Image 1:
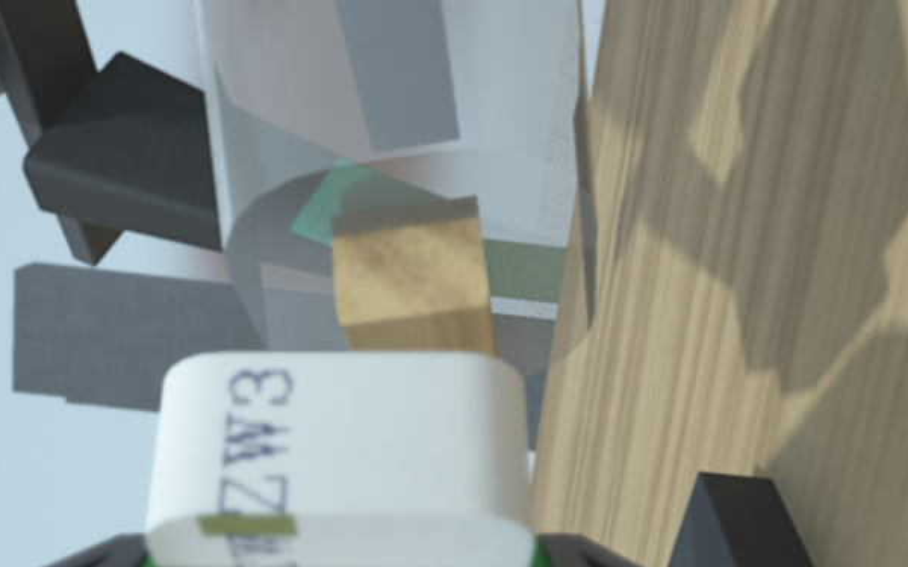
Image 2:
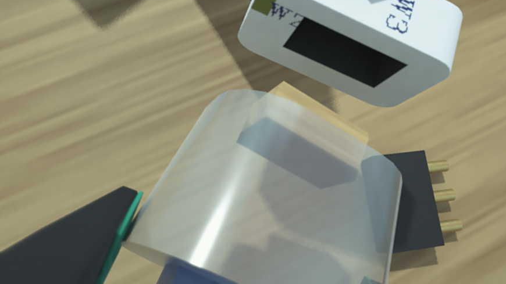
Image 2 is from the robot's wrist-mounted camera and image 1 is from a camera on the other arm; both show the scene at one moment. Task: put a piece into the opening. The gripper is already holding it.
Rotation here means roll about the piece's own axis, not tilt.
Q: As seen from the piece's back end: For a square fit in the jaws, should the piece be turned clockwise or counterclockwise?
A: Counterclockwise
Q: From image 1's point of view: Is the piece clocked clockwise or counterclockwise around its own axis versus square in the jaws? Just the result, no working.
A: Counterclockwise
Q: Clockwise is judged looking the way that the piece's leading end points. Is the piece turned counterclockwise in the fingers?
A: No
